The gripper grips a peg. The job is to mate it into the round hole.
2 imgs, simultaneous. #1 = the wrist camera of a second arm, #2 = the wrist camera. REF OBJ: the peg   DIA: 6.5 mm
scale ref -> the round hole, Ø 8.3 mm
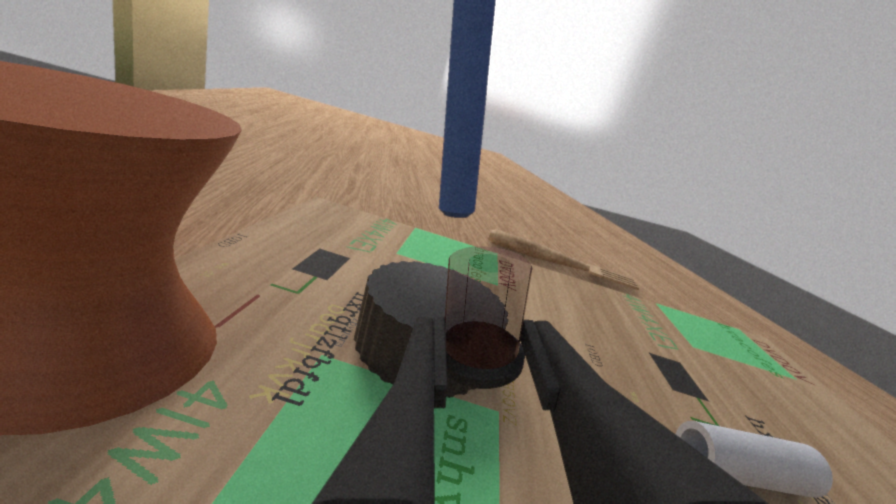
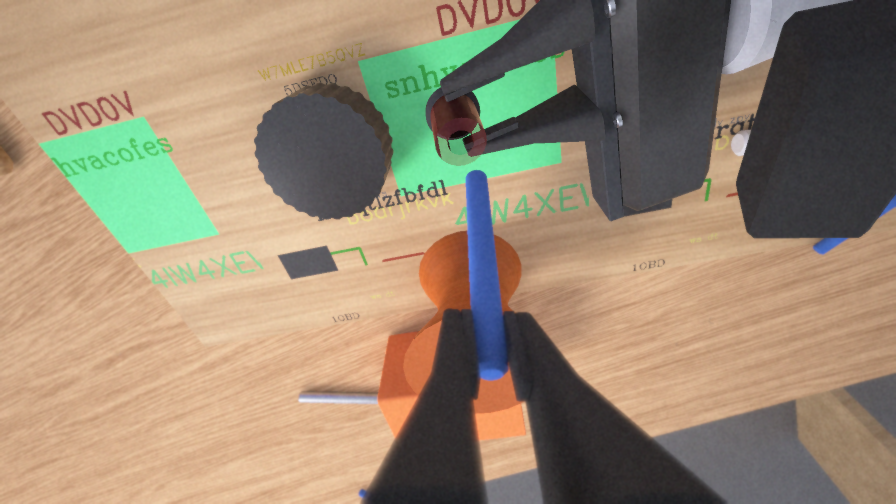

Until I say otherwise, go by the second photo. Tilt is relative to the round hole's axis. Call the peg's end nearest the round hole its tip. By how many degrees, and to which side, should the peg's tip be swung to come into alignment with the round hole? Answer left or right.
7 degrees, left
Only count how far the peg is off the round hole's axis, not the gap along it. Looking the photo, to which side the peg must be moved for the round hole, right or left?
Left
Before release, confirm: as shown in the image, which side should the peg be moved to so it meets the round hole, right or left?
Left
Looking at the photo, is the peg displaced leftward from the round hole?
No
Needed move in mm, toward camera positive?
7.1 mm
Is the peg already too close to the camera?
No
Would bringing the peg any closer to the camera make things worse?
No
